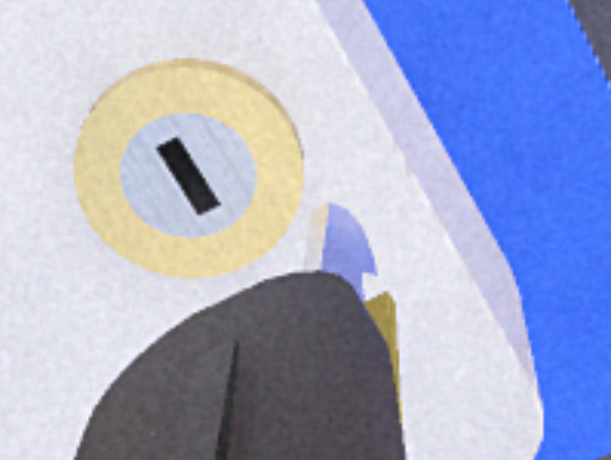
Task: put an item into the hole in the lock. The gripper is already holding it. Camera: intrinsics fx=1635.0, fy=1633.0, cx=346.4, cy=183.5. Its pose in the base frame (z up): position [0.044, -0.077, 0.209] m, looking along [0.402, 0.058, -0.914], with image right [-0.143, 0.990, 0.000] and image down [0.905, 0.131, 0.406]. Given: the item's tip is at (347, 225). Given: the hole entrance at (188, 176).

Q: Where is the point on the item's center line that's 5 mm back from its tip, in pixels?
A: (344, 247)
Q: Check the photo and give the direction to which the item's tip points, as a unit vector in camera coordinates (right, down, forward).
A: [0.05, -0.43, 0.90]
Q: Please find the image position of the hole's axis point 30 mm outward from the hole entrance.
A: (158, 310)
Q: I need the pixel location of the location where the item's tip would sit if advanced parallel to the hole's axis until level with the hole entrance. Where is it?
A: (347, 190)
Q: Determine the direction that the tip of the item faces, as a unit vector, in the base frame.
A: [-0.03, 0.05, -1.00]
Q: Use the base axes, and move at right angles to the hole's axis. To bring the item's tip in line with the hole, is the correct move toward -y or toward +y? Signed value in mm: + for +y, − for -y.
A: -17
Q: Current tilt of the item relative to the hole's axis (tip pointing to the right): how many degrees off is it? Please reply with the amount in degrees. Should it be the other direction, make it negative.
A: 3
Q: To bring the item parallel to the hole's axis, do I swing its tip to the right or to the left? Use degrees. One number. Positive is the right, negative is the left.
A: -3
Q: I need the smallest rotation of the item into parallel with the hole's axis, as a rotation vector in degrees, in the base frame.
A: [-3, -2, 0]
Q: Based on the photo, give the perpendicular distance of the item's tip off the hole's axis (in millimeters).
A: 17 mm
